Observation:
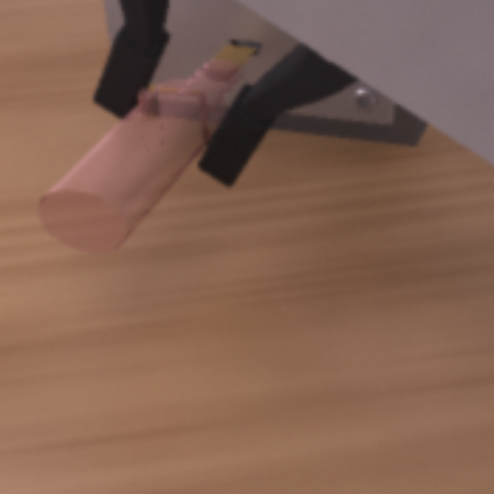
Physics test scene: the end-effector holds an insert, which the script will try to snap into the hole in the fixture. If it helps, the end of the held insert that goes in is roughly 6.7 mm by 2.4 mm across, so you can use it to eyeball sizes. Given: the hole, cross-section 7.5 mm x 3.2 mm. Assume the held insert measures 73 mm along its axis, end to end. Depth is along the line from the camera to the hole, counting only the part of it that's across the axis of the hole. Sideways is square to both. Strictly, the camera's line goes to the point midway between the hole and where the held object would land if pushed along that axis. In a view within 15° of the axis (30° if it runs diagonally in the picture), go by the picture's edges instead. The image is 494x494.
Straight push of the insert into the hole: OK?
Yes. It's lined up and straight, so guide it straight in.
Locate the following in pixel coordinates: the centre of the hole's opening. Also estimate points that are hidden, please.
(246, 47)
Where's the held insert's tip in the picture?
(241, 51)
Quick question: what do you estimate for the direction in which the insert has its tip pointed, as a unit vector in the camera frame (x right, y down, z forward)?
[0.38, -0.53, 0.76]
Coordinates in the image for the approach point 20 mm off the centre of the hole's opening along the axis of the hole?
(211, 85)
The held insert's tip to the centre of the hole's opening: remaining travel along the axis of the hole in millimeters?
2.1 mm
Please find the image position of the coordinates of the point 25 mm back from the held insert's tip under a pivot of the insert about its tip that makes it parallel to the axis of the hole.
(195, 100)
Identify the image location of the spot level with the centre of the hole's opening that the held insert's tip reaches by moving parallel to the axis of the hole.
(244, 47)
